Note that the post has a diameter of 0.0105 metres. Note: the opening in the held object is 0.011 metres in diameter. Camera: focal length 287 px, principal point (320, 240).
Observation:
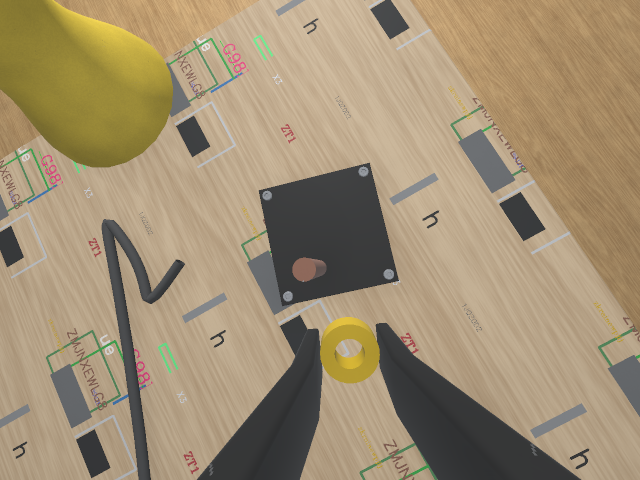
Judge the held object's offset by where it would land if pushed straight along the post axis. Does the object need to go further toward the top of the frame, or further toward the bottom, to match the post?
Further toward the top
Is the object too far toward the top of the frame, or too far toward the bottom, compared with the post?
Too far toward the bottom
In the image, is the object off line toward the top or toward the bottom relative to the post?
Toward the bottom
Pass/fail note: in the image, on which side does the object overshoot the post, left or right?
Right
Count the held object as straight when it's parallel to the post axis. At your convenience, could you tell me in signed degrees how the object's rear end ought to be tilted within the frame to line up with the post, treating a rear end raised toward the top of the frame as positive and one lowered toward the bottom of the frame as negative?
+6°
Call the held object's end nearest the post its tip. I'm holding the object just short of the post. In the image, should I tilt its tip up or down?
Down
